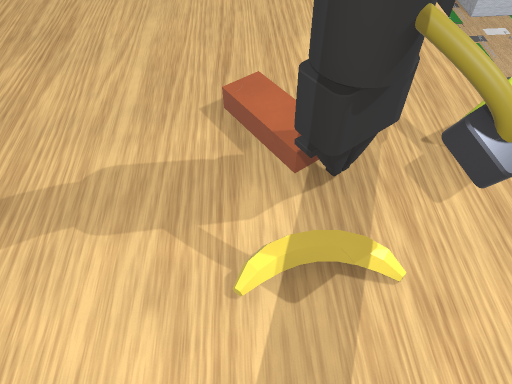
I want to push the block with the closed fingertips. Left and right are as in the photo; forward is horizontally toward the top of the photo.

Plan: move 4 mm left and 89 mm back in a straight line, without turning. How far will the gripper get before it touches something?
About 59 mm
